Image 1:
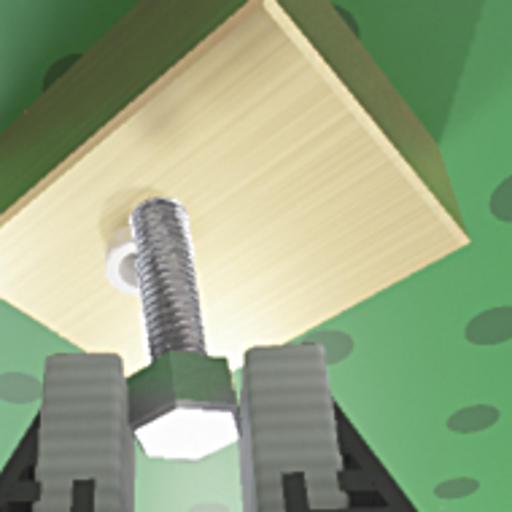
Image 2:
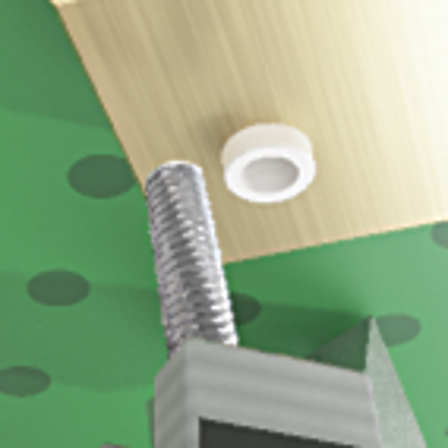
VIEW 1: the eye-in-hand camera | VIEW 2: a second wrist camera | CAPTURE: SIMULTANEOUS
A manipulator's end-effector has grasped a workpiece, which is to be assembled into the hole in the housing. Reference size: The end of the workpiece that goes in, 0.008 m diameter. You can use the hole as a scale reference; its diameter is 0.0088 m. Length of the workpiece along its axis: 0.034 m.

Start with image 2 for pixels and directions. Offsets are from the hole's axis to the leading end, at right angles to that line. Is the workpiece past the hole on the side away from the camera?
No
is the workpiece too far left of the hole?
yes
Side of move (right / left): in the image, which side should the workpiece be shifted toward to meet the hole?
Right
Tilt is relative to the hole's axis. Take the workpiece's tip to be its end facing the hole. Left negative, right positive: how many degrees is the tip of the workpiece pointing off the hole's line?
-7°
